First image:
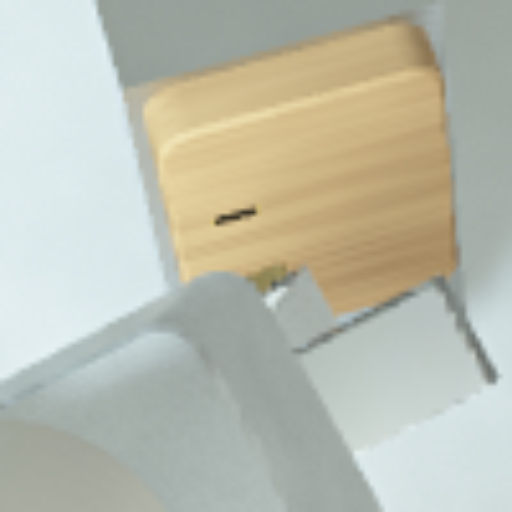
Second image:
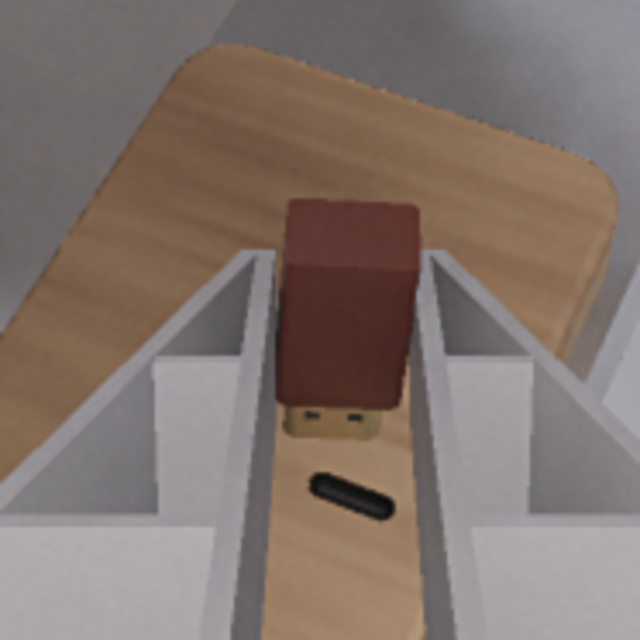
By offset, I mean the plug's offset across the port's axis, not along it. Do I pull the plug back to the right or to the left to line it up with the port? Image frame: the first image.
left
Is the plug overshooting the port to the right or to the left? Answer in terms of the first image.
right
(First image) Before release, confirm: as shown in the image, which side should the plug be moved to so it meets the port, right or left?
Left
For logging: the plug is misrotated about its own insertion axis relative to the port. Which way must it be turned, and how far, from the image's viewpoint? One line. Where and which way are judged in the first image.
clockwise 24 degrees
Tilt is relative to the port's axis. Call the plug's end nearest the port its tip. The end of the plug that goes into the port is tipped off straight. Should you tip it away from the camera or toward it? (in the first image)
away
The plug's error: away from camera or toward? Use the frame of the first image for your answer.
Toward the camera.
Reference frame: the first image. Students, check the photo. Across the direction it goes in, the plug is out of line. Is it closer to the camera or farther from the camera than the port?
Closer
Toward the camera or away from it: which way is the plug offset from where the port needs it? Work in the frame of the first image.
Toward
